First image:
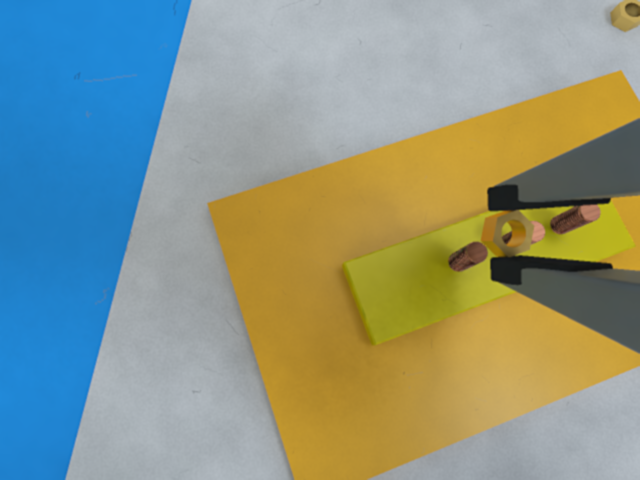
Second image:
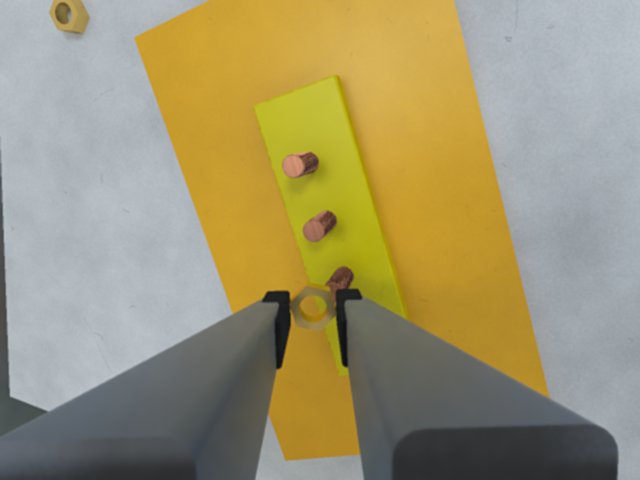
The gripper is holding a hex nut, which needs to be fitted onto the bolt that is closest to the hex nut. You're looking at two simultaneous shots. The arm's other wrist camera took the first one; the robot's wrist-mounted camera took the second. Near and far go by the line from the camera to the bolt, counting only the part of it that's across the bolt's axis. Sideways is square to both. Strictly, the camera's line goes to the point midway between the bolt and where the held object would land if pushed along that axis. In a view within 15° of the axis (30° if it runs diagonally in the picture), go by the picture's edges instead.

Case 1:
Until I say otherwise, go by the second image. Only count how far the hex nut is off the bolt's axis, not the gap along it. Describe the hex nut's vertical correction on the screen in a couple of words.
Move it down
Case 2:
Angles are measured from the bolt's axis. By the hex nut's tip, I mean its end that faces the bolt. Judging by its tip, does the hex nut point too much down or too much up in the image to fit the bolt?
down
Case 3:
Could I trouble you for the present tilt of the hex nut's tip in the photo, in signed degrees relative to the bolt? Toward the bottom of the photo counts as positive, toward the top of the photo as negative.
+8°
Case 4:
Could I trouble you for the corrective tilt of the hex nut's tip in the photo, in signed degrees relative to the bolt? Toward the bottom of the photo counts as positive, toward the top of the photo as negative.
-8°
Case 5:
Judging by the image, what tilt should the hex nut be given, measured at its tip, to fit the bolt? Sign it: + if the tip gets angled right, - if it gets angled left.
15°
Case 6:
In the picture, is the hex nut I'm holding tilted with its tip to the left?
Yes
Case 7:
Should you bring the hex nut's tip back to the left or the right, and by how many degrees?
The right, 15°
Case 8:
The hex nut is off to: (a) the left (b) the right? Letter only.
a
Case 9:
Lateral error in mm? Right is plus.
-2.8 mm
